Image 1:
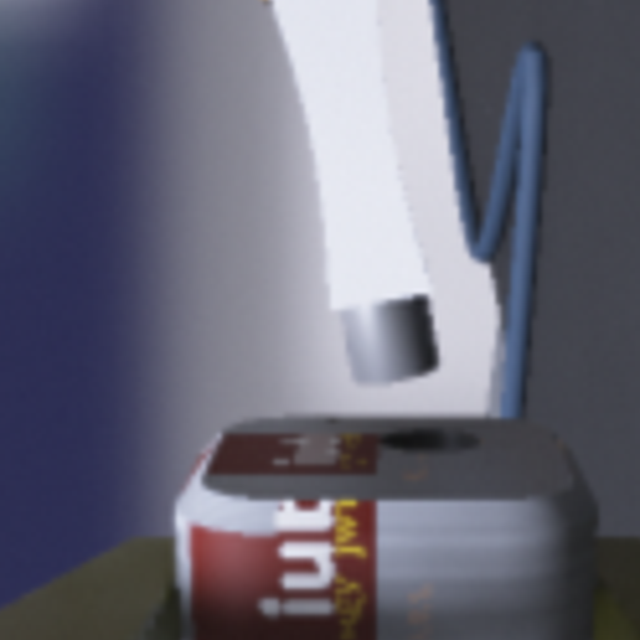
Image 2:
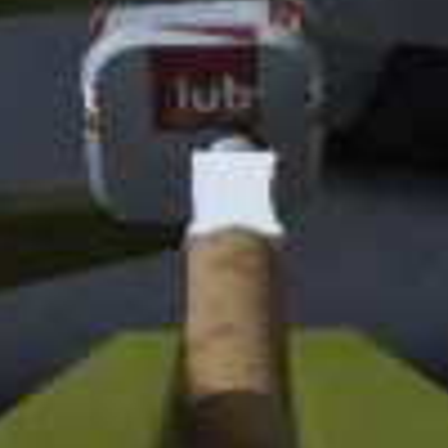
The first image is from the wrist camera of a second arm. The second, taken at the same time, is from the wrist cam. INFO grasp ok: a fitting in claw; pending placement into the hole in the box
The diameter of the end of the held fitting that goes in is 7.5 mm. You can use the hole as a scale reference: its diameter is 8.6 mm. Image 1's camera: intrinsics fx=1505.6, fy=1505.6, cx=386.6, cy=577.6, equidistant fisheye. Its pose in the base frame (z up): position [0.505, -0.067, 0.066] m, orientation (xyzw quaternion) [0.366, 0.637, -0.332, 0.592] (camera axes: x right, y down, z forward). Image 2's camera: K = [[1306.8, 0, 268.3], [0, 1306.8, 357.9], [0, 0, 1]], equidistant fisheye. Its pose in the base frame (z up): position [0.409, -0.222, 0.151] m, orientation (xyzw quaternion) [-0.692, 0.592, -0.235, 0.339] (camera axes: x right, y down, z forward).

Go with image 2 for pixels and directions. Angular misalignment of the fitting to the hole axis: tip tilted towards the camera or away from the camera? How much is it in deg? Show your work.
If it were straight, the fitting would be seen about 32° from end-on
It's seen about 21° from end-on
Its rear end leans 32 - 21 = 11° towards the camera, so its tip points away from the camera
Answer: 11° away
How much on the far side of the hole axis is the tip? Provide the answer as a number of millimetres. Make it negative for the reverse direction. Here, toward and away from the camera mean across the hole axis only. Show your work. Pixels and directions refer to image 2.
Image 2: tip at [234, 161], hole at [238, 157]
Image 1: tip at [397, 374], hole at [430, 440]
Let g be the gap along the axis, d the offset away from image 2's camera, and s the offset to the right in image 2
s ≈ -0.5 mm
In image 2 it looks 0.6 mm out along the axis: 0.52 g + 0.85 d = 0.6
In image 1 it looks 5.5 mm out along the axis: 0.97 g + 0.01 d + 0.22 s = 5.5
Solving: g = 5.8 mm, d = -2.9 mm
Answer: -2.9
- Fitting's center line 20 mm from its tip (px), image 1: [353, 137]
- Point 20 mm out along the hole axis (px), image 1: [431, 203]
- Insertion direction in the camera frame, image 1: [0.00, 0.95, 0.31]
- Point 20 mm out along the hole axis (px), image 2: [239, 238]
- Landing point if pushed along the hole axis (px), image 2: [234, 139]
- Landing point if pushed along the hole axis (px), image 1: [396, 441]
